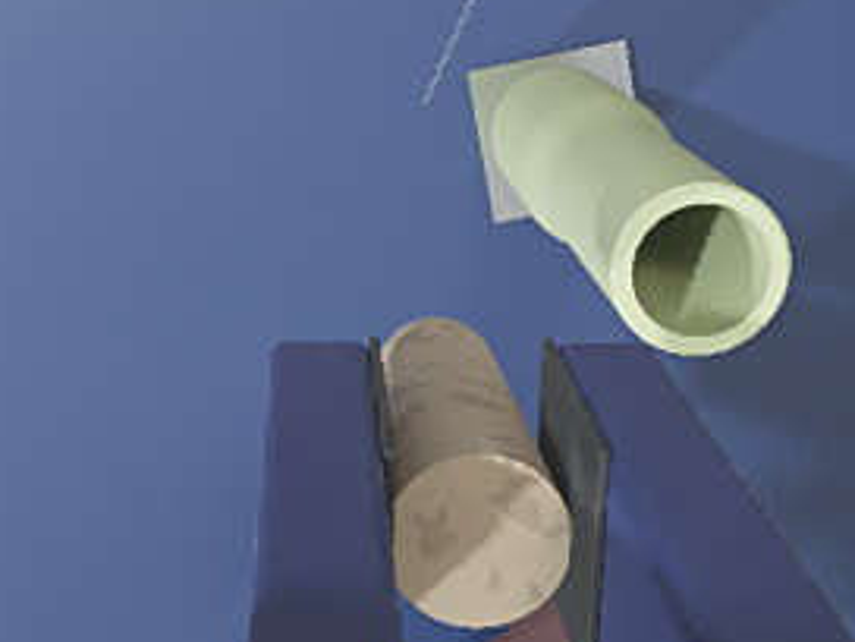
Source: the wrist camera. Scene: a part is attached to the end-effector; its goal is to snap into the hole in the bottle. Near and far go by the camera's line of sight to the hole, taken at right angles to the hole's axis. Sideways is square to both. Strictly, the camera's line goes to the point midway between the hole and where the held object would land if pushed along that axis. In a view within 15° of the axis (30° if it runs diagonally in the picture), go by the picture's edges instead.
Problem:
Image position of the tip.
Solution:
(435, 375)
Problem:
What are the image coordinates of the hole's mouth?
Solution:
(701, 270)
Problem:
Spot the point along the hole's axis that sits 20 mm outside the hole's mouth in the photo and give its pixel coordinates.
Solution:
(767, 335)
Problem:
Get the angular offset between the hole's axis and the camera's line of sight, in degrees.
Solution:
21.0°
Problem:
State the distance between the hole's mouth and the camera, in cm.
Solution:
14.0 cm
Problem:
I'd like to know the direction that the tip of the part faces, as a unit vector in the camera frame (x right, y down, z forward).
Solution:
[0.04, -0.23, 0.97]
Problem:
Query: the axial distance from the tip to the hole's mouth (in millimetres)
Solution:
5.1 mm
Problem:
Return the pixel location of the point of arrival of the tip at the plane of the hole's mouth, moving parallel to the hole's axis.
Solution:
(430, 357)
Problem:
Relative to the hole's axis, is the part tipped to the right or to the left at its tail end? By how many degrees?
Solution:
0.0°
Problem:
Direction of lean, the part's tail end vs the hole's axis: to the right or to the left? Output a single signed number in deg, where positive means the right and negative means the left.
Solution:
0.0
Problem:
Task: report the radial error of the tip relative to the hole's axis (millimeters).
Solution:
26.4 mm
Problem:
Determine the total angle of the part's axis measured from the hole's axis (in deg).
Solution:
0.0°
